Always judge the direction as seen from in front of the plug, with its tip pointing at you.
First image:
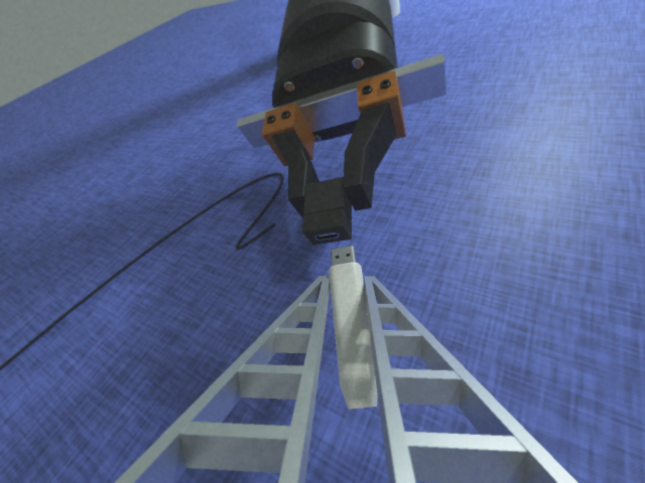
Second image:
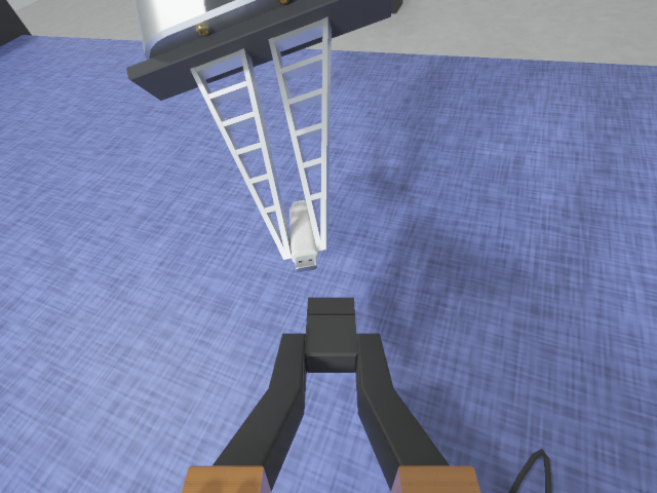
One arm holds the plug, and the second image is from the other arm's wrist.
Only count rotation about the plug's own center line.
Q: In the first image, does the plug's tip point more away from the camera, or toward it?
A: away
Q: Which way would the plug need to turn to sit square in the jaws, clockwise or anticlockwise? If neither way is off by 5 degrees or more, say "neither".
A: anticlockwise
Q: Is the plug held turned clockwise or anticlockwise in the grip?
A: clockwise
